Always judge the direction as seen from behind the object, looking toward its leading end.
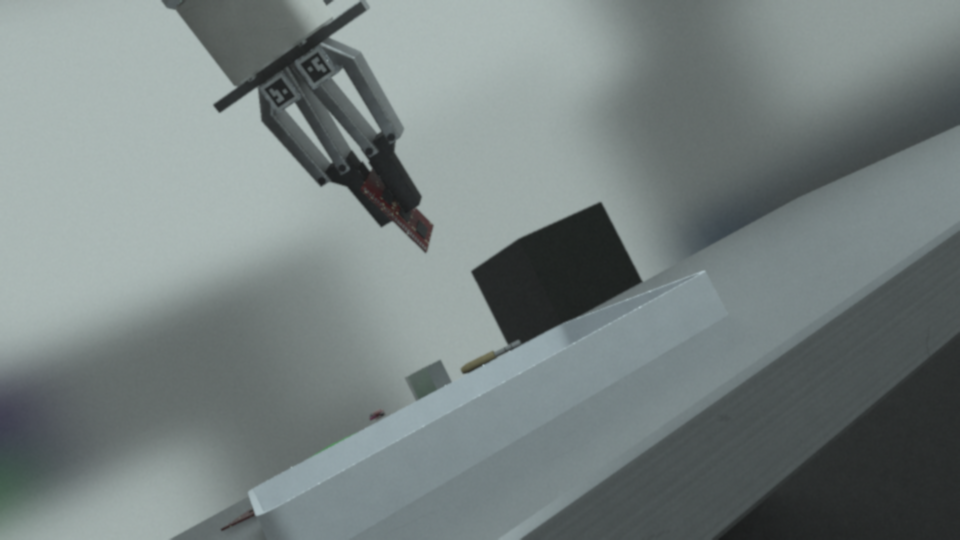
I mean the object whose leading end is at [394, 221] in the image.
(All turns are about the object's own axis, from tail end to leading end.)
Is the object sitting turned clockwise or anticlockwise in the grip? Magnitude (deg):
10 degrees clockwise
